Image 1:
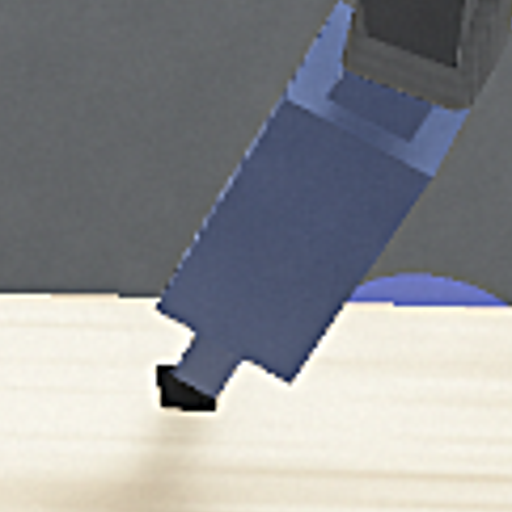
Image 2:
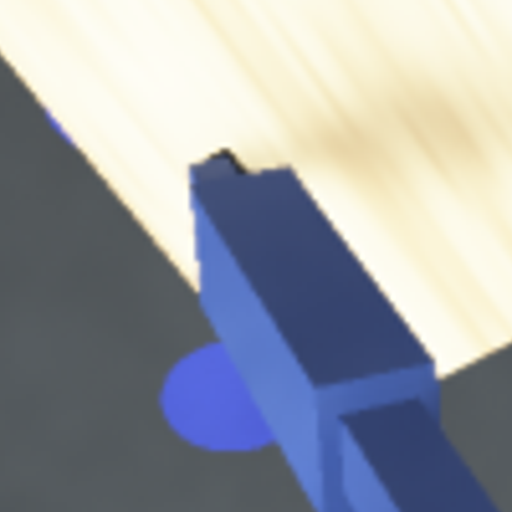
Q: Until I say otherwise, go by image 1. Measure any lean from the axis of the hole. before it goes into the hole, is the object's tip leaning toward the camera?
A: no
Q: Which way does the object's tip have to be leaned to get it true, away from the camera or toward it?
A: Toward
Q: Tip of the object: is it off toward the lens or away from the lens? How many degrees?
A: Away from the lens, 14.6°
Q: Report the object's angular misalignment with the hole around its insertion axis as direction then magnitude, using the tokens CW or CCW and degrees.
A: CW 28.4
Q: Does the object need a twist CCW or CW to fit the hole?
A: It needs a 28.4° twist CCW.
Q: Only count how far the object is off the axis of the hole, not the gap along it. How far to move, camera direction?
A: 0.9 mm toward the camera.
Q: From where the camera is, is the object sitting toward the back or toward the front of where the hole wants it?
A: back
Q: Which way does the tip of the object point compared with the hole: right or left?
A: Left
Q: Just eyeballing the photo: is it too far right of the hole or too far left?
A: It's too far right.
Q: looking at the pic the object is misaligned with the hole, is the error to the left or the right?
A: to the right
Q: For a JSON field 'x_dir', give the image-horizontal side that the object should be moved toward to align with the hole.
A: left
